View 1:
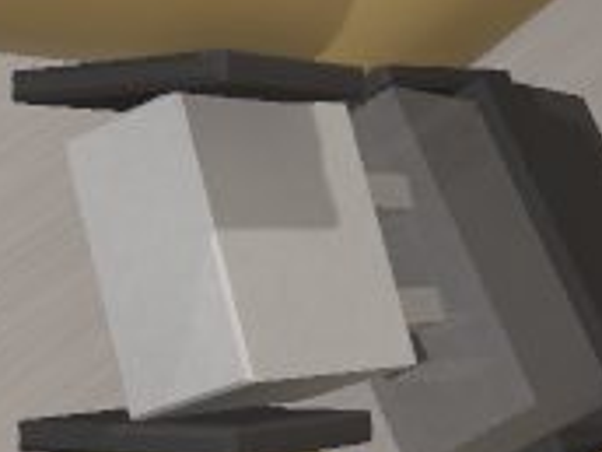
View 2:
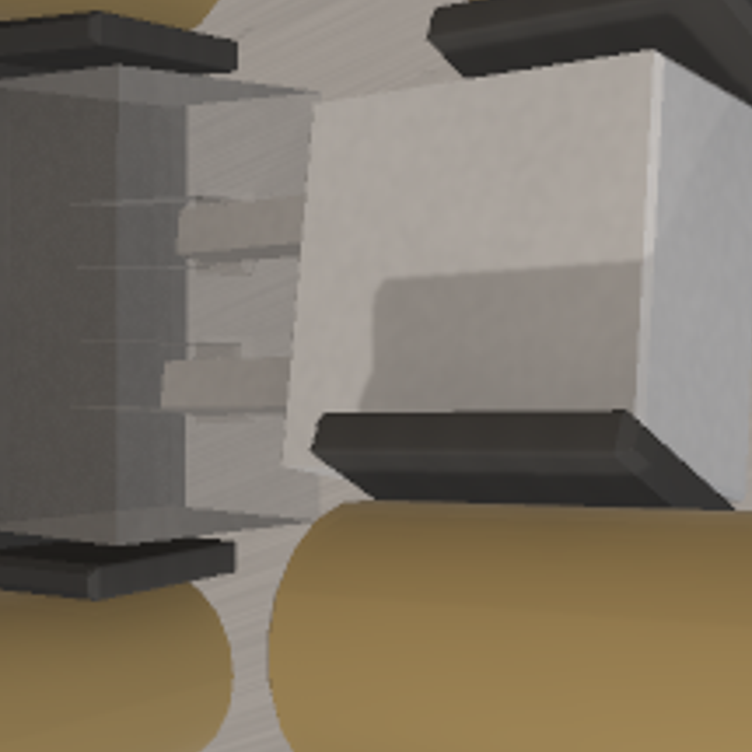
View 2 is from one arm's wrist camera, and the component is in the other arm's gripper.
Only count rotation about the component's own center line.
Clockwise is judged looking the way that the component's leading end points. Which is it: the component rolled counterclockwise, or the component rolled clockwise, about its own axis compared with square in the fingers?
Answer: counterclockwise

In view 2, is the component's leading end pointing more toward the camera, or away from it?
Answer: away

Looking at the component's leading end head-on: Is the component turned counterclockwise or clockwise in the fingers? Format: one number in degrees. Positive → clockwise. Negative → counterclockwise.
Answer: 16

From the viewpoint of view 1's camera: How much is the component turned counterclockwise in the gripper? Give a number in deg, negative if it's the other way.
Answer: 16
